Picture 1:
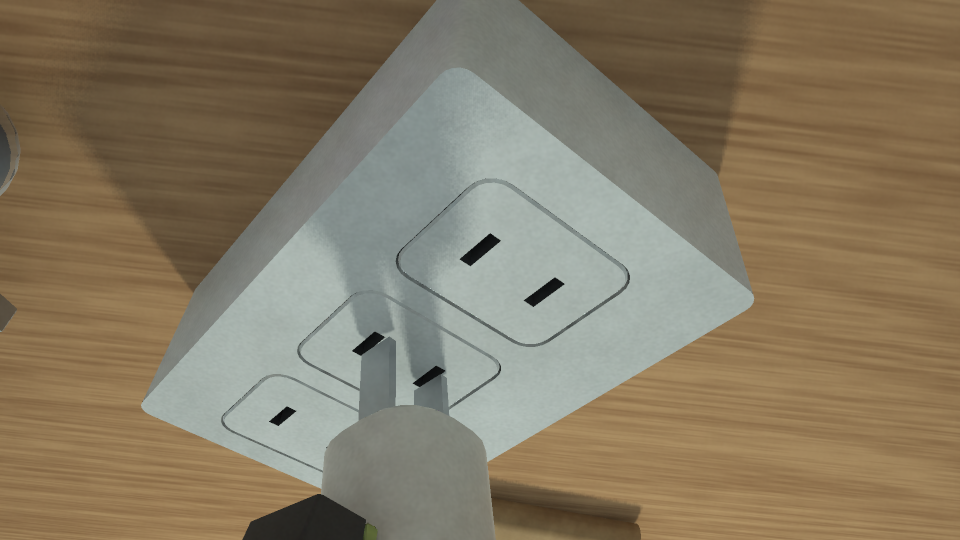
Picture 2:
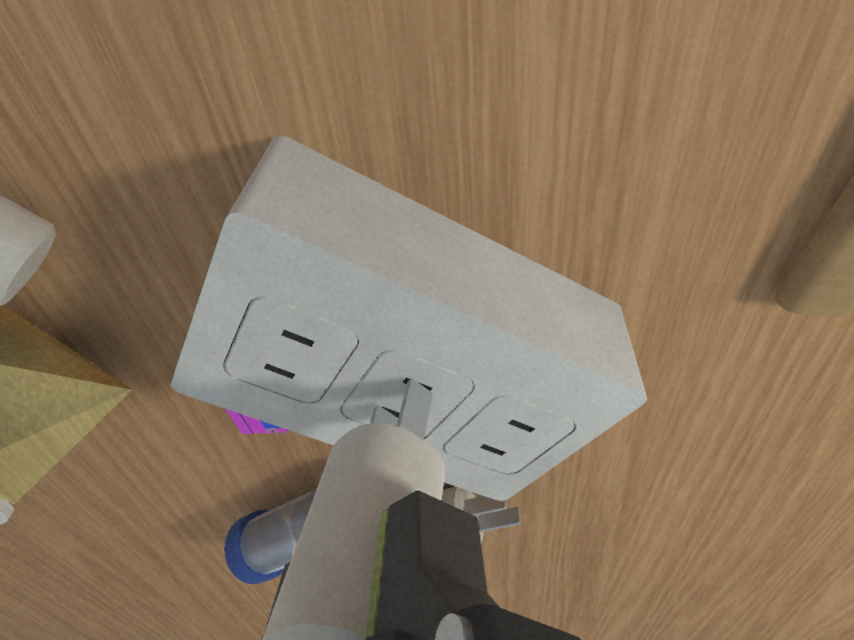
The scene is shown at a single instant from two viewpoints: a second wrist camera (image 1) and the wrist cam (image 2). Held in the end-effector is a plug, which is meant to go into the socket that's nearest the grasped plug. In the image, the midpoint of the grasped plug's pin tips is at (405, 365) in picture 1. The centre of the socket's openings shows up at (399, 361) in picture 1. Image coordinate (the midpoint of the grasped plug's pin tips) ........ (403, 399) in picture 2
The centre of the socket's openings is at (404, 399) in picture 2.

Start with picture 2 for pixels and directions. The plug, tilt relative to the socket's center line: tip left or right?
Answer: Right
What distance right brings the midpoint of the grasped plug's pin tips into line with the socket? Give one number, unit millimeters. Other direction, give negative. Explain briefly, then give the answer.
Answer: Tip at (403, 399), socket at (404, 399)
Gap along the axis ≈ 0.8 mm
Pushed straight in, it lands at (403, 396)
Its miss has a component of 1.5 px left
Scale that way ≈ 4.26 px/mm
Offset = 1.5 / 4.26 = 0.4 mm
So: 0.4
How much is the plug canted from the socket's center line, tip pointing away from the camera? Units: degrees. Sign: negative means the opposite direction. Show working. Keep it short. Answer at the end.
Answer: If it were straight, the plug would be seen about 53° from end-on
It's seen about 46° from end-on
Its rear end leans 53 - 46 = 7° toward the camera, so its tip points away from the camera
So: 7
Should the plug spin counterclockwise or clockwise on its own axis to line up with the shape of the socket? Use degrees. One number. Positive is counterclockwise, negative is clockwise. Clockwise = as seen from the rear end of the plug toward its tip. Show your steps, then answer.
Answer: Across its tip, its midline runs from (392, 392) to (413, 406)
Matched to the socket, that would run from (391, 393) to (415, 405)
So it's rolled about 11° clockwise
So: 11
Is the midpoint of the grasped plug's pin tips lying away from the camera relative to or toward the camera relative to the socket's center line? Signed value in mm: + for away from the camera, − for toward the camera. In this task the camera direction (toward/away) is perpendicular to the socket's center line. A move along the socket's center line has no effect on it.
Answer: -1.0
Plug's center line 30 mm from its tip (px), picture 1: (406, 527)
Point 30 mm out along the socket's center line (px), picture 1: (370, 528)
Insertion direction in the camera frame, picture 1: [0.05, -0.69, 0.72]
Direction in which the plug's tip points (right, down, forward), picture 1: [-0.09, -0.65, 0.76]
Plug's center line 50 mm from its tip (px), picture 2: (347, 621)
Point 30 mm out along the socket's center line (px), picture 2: (391, 522)
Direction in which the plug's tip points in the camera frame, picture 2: [0.14, -0.59, 0.79]
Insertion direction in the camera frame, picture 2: [0.06, -0.69, 0.72]
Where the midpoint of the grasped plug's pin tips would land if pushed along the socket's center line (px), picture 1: (405, 361)
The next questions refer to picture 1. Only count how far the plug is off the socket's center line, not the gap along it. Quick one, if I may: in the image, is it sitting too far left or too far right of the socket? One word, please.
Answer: right
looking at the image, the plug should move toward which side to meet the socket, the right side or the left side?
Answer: the left side
